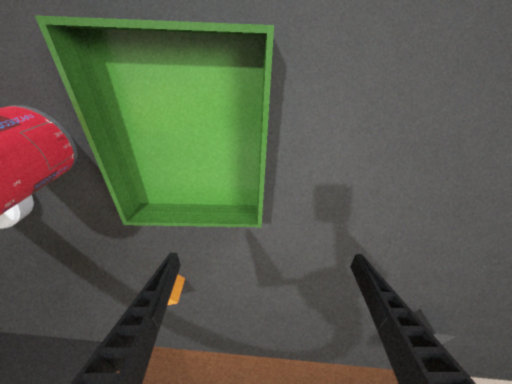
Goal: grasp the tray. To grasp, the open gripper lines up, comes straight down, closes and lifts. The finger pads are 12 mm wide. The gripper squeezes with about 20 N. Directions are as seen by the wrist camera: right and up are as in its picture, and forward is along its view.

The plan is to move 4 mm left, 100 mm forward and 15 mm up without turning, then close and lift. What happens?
A finger hits the tray on the way in.

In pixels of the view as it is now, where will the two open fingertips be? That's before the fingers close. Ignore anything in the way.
[208, 216] and [307, 217]

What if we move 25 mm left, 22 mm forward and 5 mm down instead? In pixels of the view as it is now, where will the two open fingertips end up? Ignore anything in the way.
[154, 256] and [304, 257]

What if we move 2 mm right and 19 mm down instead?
[182, 289] and [355, 290]
